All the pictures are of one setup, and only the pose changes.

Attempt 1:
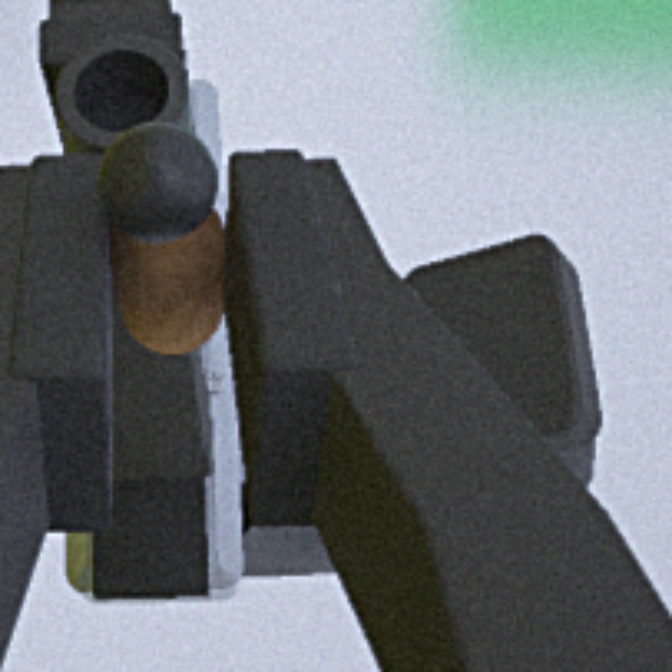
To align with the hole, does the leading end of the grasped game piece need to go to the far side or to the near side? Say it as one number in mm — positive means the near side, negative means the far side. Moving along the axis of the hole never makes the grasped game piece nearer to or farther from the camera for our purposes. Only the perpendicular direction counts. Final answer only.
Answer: -33.1
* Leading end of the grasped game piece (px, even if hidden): (173, 305)

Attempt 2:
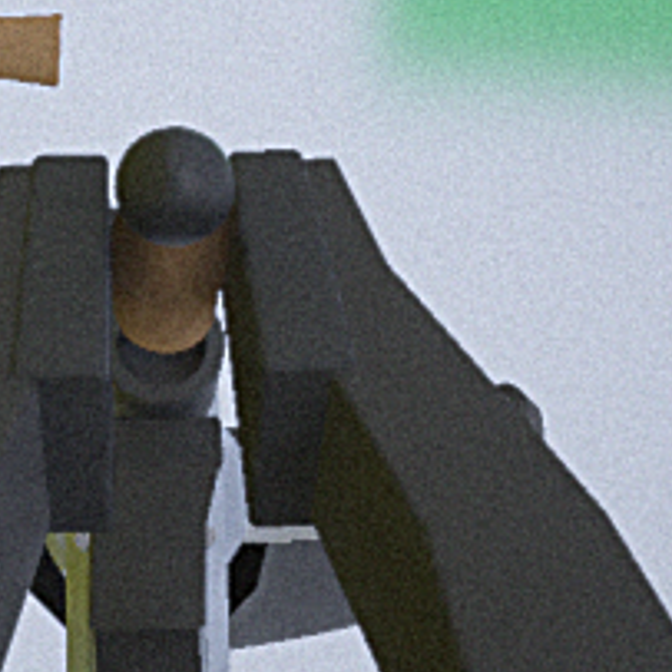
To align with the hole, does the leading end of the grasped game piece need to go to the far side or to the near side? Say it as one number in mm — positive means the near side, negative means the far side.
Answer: -3.3
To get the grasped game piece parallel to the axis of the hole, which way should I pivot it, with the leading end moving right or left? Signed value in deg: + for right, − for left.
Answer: 0
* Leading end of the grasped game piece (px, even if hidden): (165, 304)

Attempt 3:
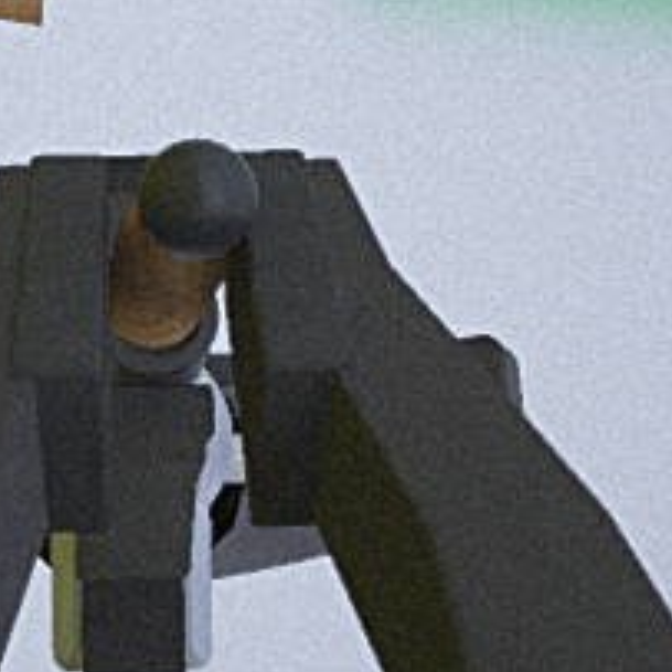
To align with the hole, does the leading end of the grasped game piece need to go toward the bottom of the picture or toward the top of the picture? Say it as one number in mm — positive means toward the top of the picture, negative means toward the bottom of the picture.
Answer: +5.0
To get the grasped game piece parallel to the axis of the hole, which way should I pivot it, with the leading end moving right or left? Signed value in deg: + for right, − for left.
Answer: +4
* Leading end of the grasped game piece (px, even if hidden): (151, 297)

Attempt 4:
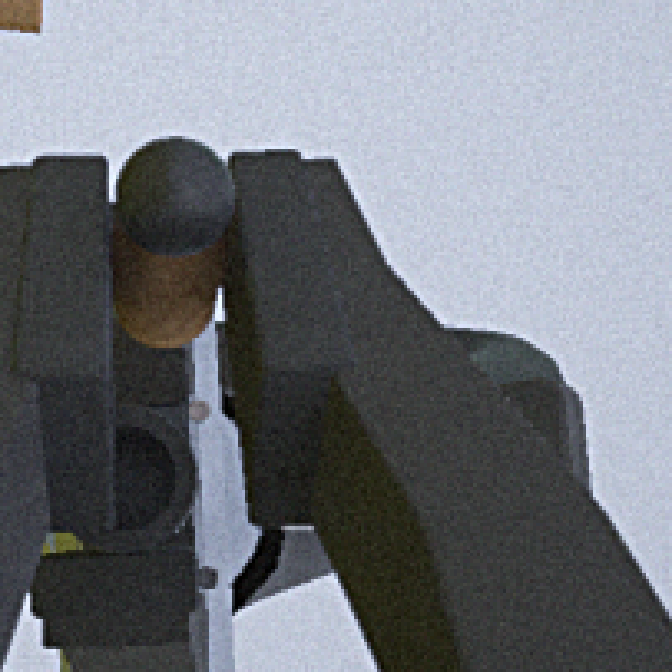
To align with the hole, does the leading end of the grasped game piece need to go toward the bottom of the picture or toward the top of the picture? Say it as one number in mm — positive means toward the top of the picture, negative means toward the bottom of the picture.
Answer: -22.4
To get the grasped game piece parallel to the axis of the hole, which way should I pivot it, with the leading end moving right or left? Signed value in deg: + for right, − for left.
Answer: +3
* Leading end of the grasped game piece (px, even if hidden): (165, 298)

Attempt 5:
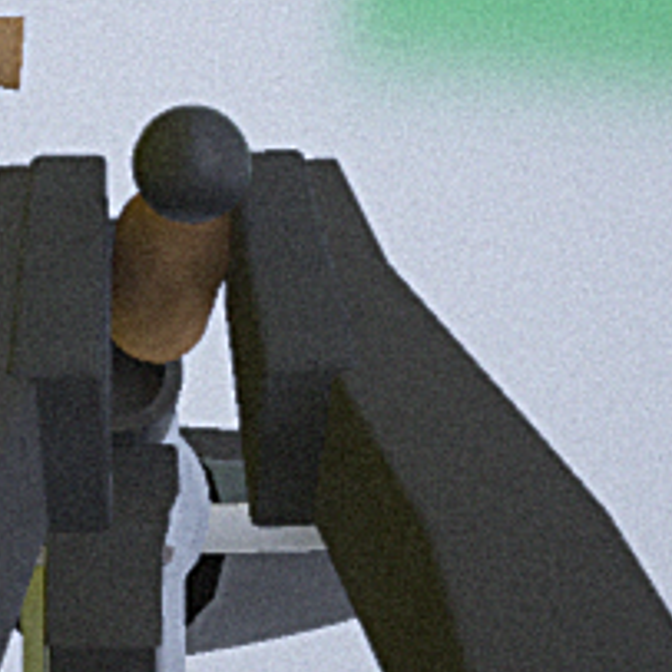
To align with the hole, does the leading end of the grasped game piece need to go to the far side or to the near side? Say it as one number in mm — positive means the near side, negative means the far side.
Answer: +0.5
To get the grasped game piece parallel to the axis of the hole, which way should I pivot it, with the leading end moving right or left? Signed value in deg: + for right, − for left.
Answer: +2
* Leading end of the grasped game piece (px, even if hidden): (156, 315)

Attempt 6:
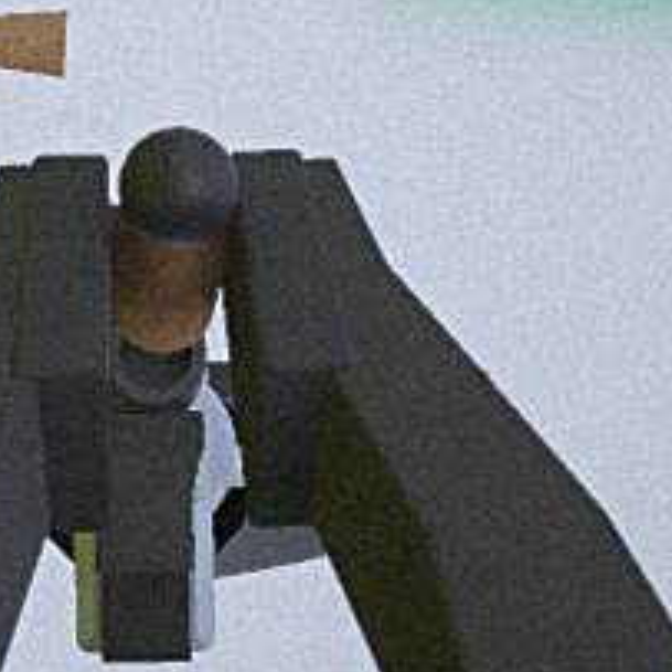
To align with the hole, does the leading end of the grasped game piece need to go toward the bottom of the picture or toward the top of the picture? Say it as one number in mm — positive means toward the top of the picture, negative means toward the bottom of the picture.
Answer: +8.5
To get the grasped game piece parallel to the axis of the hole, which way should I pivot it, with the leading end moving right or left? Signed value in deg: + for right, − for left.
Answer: +1
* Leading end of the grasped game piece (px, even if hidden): (163, 303)

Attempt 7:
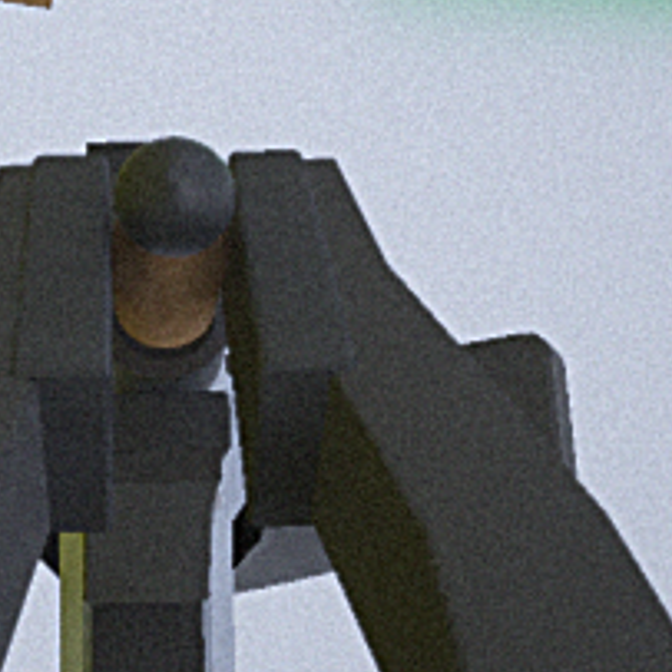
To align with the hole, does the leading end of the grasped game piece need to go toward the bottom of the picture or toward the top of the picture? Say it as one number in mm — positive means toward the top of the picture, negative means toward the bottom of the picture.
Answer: 0.0
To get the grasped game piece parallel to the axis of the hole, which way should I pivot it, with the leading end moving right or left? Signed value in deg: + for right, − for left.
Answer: 0
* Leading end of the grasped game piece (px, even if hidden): (165, 298)

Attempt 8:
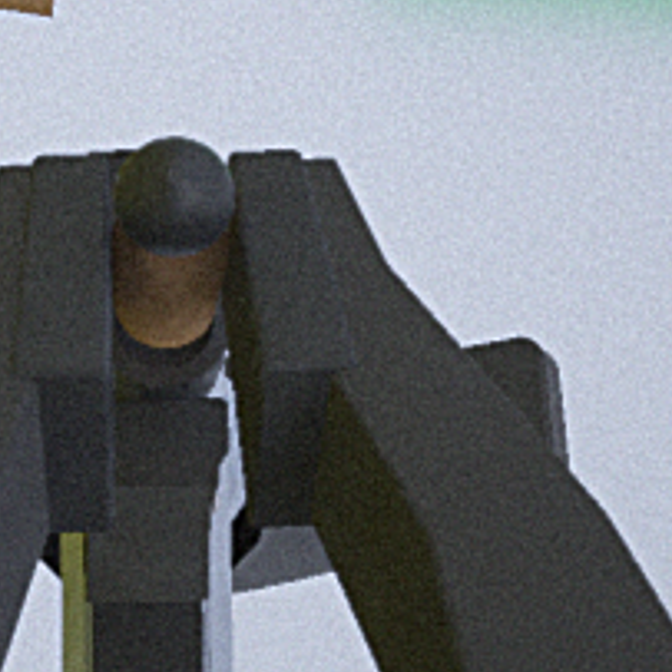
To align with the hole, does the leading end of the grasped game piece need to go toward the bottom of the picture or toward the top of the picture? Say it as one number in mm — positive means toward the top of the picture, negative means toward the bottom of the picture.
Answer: 0.0
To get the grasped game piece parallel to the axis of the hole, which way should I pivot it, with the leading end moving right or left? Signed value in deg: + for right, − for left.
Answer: 0
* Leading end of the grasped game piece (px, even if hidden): (165, 298)
